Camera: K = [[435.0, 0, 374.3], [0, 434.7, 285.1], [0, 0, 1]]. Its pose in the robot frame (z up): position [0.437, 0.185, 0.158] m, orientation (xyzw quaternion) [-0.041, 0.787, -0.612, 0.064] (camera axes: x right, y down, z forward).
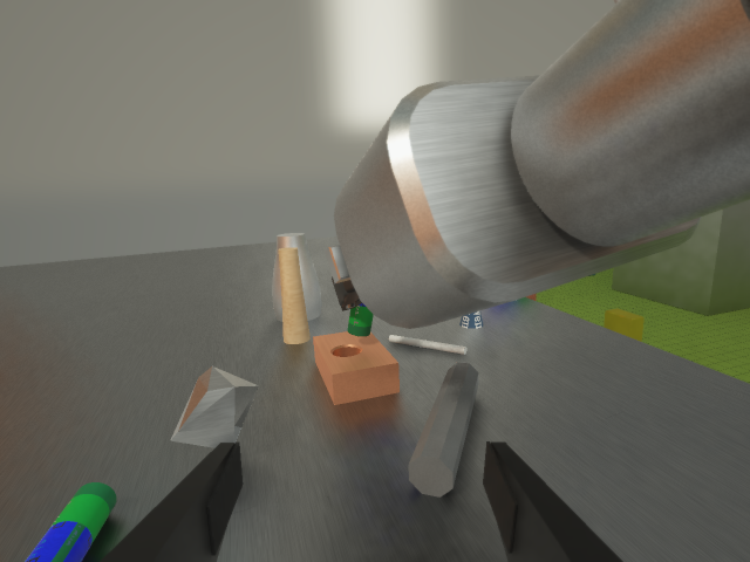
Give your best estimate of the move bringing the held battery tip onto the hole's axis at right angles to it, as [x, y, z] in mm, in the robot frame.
[6.5, 8.7, 0.0]
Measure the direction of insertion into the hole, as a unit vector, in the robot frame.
[0.00, 0.00, -1.00]
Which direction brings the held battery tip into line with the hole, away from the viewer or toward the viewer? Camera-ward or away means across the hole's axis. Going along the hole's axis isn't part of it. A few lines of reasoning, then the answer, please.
Bottom at [358, 332], hole at [346, 350]
Gap along the axis ≈ 8.4 mm
Pushed straight in, it lands at [359, 345]
Its miss has a component of 4.4 px away from the viewer
Scale that way ≈ 0.62 px/mm
Offset = 4.4 / 0.62 = 7.1 mm
Answer: Toward
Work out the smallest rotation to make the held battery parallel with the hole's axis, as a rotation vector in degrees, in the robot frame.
[0, 12, 0]
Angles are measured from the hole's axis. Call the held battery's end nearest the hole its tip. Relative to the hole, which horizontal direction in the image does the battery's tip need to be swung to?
Right
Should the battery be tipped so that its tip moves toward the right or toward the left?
Its tip should move toward the right.
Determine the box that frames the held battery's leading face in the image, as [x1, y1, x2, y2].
[347, 328, 370, 337]
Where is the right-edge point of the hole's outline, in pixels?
[360, 349]
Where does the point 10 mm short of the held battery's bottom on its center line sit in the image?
[361, 317]
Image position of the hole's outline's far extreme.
[346, 345]
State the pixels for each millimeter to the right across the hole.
1.7
